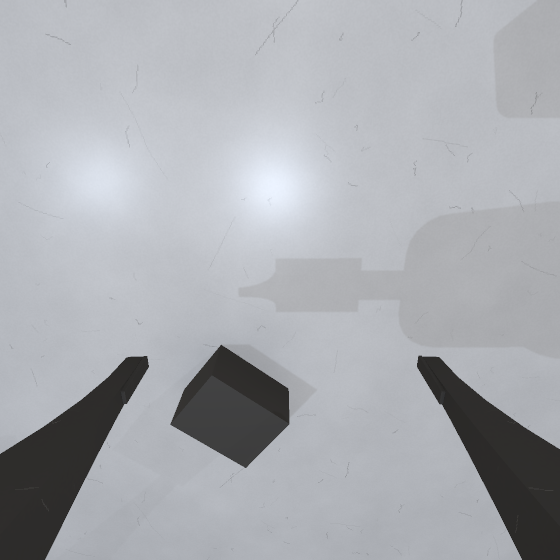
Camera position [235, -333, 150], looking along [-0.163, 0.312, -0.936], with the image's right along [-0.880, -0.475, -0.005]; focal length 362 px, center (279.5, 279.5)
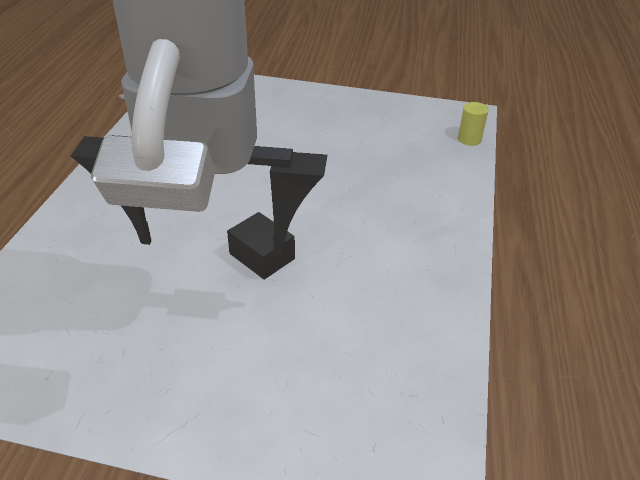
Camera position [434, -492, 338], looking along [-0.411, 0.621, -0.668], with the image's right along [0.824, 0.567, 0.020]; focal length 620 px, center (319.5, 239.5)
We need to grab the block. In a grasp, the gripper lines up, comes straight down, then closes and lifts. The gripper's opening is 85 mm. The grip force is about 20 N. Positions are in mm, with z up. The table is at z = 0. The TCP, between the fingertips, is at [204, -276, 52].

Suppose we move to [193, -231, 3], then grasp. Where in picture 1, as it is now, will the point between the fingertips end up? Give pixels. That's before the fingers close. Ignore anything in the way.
[257, 384]

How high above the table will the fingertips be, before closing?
3 mm

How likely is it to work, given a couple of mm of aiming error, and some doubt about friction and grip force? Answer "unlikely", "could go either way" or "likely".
unlikely
